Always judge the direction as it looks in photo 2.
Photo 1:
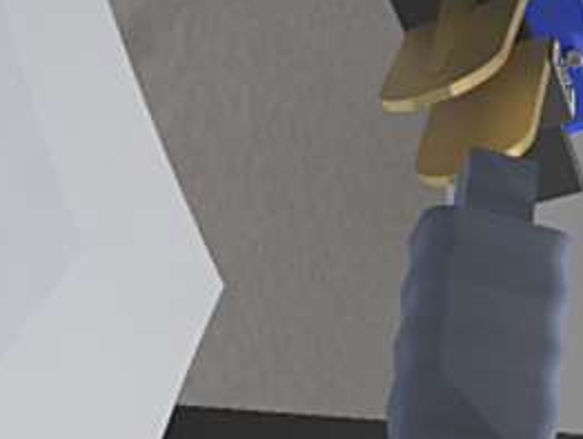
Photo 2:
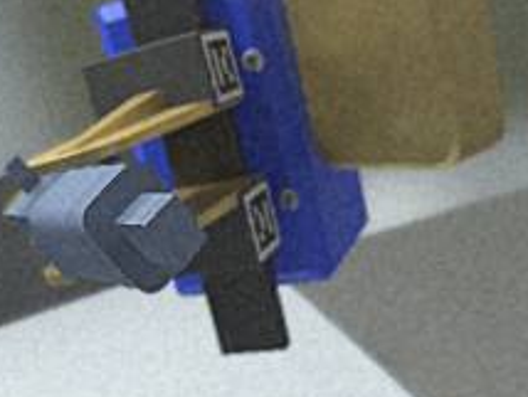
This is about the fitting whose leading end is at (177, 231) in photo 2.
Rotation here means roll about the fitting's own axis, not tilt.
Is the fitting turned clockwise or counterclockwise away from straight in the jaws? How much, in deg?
25.5 degrees counterclockwise
